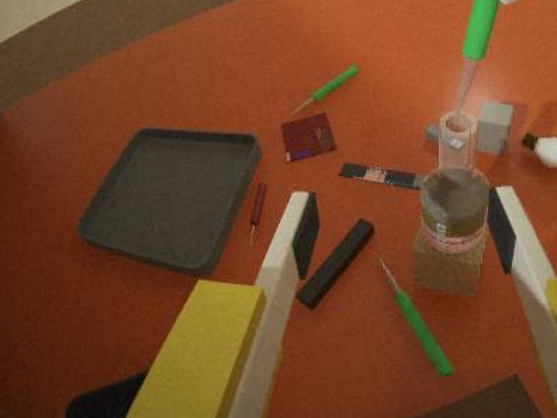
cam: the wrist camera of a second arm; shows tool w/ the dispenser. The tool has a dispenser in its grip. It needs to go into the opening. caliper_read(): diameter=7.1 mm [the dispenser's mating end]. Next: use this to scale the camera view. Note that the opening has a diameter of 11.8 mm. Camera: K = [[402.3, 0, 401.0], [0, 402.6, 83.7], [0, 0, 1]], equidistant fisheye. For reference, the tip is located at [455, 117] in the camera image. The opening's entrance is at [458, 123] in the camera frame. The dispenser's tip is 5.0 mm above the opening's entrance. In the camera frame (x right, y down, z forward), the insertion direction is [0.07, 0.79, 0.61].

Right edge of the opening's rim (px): [471, 123]
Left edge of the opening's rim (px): [445, 123]
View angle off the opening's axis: 47°
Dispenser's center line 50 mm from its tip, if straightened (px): [457, 16]
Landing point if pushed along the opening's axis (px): [455, 125]
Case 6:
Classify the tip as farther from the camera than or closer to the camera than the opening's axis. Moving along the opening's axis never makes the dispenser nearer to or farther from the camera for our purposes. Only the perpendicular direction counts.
Closer
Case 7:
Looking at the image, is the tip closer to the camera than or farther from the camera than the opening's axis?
Closer
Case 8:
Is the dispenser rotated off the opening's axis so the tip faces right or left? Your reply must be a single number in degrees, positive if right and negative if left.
-10
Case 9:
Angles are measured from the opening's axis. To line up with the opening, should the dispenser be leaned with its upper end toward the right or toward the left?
Its upper end should be leaned toward the left.
